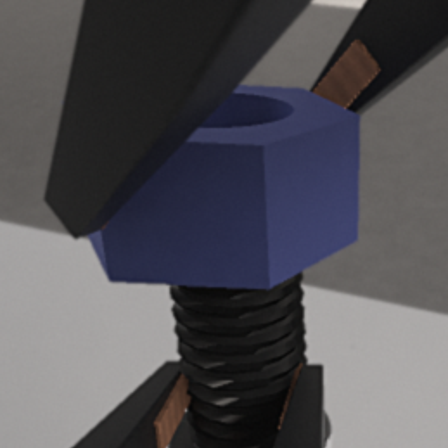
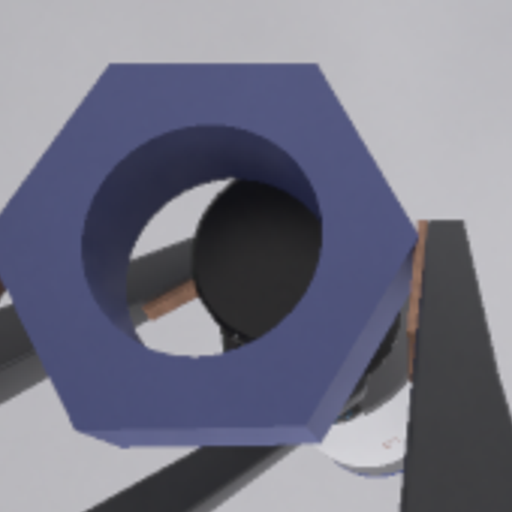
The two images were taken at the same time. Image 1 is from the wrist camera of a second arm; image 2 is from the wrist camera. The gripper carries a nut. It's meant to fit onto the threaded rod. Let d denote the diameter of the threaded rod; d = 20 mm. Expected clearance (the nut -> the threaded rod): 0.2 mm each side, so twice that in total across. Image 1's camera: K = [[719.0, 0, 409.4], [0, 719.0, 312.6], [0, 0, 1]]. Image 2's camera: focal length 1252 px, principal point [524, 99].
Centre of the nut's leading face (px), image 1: [221, 235]
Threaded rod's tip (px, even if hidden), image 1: [231, 225]
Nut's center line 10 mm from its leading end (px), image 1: [215, 163]
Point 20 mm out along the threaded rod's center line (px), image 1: [218, 82]
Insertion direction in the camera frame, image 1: [-0.03, 0.87, 0.49]
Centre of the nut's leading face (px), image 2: [231, 278]
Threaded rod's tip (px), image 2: [286, 250]
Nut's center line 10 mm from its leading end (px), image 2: [215, 255]
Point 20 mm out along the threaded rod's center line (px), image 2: [254, 196]
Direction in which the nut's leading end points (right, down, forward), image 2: [-0.07, 0.34, 0.94]
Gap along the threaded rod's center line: 0.9 mm
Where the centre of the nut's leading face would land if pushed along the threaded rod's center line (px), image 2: [233, 280]
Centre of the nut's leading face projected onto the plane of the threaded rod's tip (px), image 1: [222, 242]
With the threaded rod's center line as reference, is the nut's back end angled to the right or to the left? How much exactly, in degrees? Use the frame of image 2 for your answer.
2° right
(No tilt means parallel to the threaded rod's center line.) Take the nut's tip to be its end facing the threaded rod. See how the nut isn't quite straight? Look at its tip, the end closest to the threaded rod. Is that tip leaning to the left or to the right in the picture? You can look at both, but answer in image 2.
Left
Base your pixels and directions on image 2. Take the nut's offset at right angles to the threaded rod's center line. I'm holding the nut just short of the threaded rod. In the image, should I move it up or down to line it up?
up
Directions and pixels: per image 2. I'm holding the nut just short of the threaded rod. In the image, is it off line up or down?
down
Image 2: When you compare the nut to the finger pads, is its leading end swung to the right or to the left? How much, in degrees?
2° left
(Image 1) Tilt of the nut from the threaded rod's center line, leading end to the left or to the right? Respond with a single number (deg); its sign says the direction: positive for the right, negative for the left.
-1
